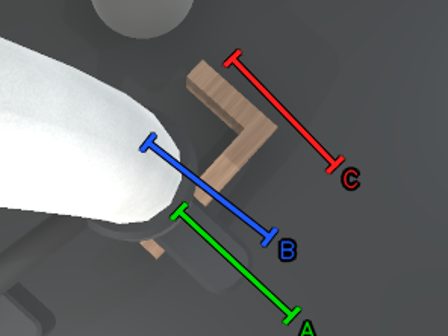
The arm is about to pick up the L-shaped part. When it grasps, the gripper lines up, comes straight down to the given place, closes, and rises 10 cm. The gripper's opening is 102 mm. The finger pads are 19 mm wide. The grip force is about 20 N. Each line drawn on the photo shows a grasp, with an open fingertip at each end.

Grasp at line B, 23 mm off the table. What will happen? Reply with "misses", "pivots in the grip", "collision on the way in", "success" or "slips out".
success
